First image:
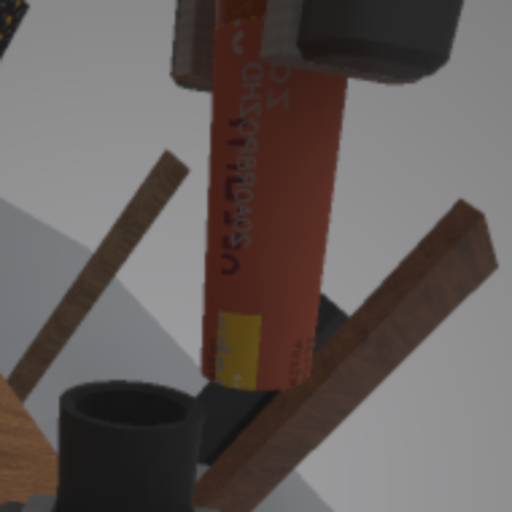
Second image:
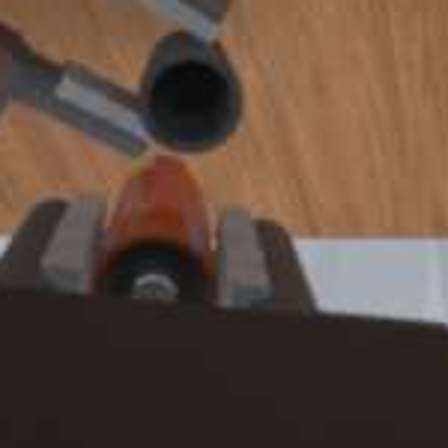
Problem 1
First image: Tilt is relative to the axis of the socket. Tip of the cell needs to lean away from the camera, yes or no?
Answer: No

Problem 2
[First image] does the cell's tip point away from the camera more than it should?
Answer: yes

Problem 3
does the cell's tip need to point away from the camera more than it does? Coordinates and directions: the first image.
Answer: no

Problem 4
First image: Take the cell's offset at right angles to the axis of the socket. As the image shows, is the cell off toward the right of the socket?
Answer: Yes

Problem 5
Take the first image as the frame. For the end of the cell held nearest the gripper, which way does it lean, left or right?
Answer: left

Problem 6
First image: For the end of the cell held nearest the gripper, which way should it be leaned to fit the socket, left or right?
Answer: right

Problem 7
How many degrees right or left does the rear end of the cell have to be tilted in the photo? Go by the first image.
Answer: 5° right.

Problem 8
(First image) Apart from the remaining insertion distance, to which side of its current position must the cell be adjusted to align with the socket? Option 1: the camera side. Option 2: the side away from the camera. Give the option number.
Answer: 1
